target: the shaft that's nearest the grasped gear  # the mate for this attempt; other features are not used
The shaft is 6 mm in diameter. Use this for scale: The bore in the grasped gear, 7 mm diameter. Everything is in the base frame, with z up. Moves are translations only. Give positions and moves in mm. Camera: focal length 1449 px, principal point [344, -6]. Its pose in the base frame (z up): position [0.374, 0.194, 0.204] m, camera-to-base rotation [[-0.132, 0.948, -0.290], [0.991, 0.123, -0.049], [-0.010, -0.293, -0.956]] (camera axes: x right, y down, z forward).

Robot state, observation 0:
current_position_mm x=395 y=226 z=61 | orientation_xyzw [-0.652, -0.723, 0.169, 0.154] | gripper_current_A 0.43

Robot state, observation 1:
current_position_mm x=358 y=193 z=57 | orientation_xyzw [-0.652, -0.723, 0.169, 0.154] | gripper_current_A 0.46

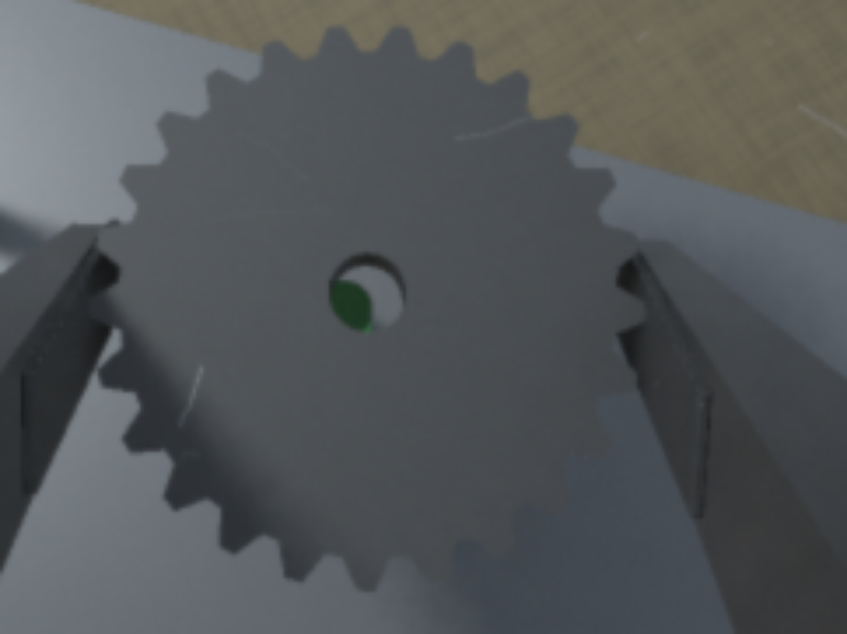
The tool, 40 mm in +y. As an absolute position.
x=358 y=233 z=57
